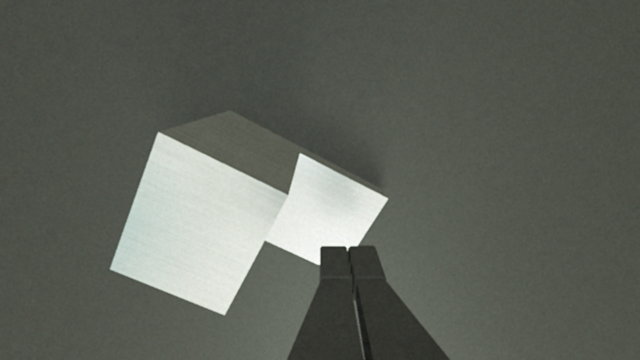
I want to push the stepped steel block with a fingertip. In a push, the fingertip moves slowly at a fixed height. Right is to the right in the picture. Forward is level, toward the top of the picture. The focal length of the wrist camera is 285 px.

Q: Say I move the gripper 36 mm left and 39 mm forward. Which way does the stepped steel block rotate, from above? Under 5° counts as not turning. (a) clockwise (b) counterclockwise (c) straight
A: b

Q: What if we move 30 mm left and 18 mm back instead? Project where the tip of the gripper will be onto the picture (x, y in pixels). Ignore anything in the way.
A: (262, 299)

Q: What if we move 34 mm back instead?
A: (344, 332)

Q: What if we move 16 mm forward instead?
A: (348, 215)

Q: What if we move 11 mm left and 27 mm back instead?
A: (316, 317)
